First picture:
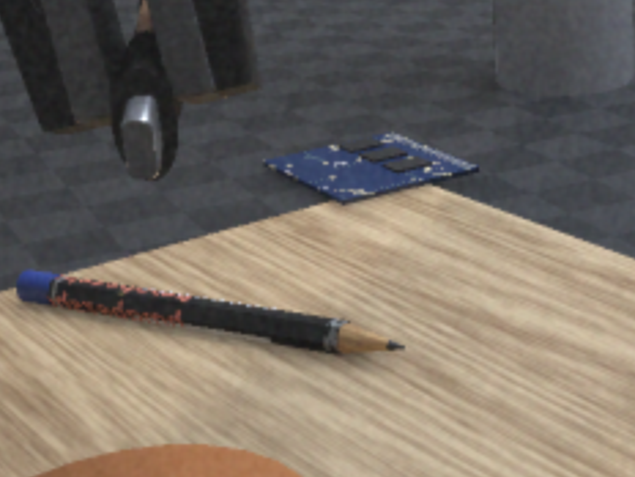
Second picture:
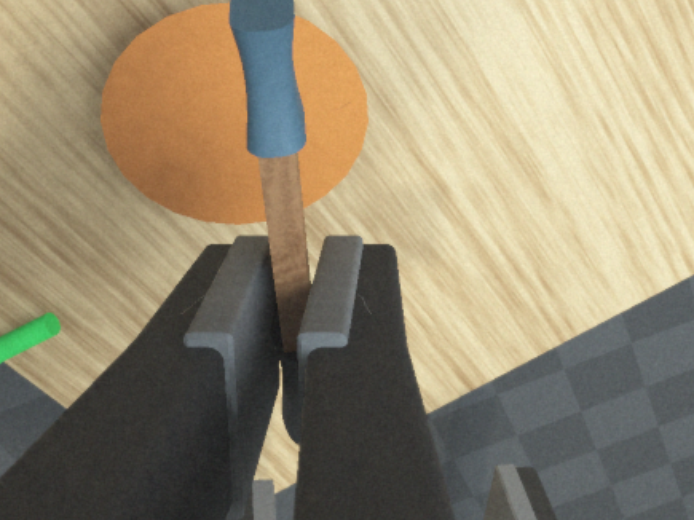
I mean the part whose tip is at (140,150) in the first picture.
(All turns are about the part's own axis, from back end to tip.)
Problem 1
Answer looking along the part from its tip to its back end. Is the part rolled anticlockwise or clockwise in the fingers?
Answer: Clockwise
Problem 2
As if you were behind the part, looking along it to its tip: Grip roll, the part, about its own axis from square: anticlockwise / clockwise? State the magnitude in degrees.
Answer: Anticlockwise, 9°
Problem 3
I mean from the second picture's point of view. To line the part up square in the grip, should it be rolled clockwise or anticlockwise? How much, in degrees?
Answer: Clockwise, 9°
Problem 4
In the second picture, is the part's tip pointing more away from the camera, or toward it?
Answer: Away
